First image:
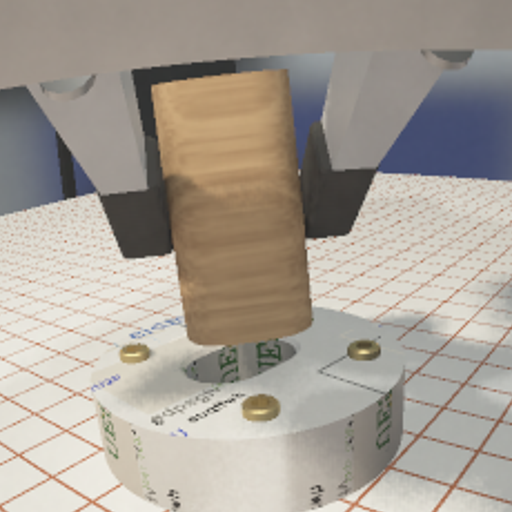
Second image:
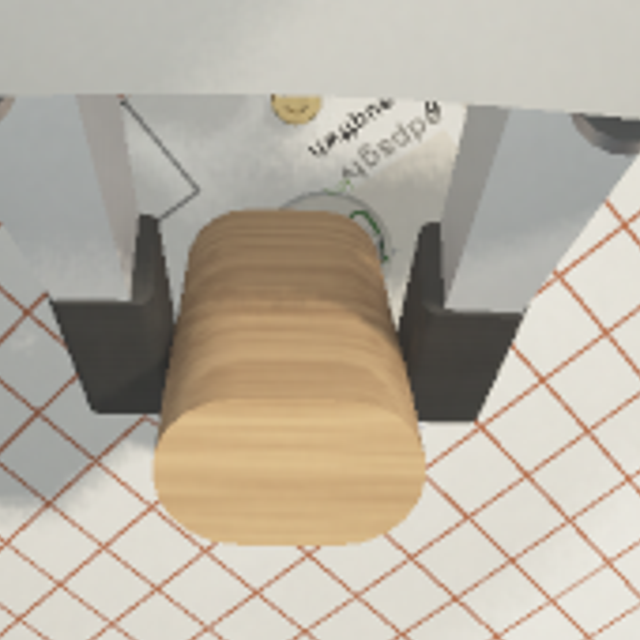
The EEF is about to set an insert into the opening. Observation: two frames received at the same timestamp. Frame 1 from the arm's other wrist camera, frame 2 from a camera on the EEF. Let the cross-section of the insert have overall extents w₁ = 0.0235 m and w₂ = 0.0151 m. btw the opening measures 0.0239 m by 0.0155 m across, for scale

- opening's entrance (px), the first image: (241, 355)
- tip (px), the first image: (250, 327)
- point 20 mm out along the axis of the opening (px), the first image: (233, 256)
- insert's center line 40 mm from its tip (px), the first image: (223, 108)
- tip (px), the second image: (283, 267)
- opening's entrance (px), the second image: (298, 272)
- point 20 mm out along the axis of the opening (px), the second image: (295, 339)
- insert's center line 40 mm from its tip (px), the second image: (288, 442)
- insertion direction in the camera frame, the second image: [0.02, -0.56, 0.83]
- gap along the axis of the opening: 7 mm
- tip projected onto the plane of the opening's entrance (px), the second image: (284, 246)
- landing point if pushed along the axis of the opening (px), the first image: (252, 362)
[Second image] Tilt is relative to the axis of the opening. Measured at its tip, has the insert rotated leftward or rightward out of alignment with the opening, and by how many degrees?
Leftward, 2.4°
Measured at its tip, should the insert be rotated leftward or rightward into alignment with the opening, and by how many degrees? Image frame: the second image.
Rightward, 2.4°
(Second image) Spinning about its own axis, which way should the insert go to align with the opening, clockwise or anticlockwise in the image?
It should go anticlockwise.
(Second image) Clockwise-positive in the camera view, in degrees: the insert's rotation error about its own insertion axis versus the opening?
38.4°
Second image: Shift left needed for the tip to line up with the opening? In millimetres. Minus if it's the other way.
-2
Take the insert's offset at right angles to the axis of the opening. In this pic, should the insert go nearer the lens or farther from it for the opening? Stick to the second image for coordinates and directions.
Farther
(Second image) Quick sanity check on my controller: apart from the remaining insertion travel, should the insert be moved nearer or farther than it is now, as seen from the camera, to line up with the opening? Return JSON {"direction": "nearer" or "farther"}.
{"direction": "farther"}
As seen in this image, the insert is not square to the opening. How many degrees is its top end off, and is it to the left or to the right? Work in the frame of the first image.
2.5 degrees, to the left
